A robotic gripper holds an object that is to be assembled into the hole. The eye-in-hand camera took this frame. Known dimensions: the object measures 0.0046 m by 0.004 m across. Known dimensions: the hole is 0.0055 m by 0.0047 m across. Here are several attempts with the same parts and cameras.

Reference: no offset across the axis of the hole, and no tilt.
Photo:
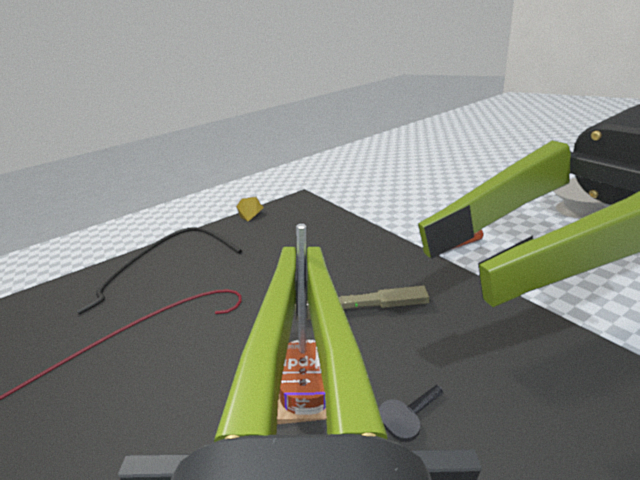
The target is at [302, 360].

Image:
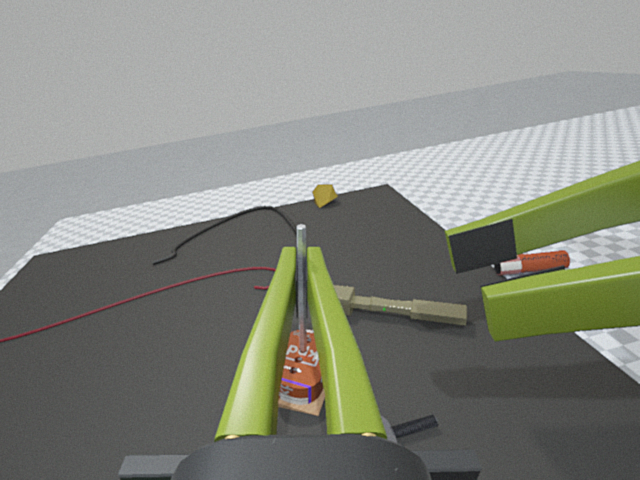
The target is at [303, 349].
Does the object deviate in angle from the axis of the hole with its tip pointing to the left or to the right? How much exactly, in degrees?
0°
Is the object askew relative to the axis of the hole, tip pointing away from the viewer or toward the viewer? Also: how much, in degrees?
0°
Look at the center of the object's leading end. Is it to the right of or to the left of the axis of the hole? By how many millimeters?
0 mm
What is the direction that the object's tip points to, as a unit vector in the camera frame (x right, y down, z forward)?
[0.00, 0.86, 0.52]
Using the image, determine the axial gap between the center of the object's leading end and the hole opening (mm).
0

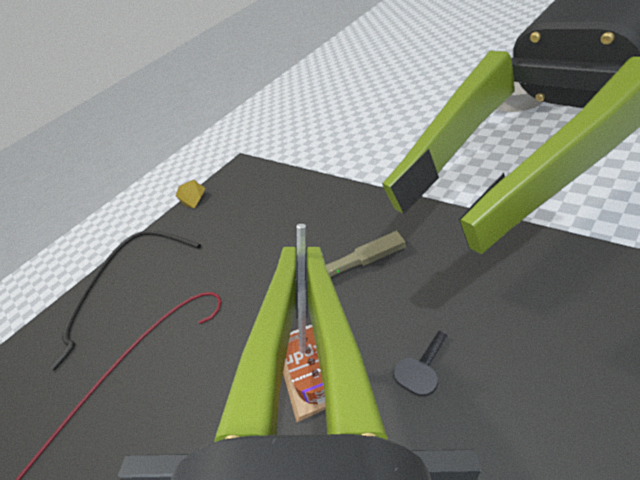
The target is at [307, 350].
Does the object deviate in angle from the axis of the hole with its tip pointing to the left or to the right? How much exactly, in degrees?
13° left
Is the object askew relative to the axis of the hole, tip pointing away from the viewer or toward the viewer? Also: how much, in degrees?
8° toward
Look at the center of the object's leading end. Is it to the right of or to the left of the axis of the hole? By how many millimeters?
3 mm left
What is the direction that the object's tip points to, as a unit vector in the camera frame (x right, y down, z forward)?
[0.00, 0.87, 0.50]
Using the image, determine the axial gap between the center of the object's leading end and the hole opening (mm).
1
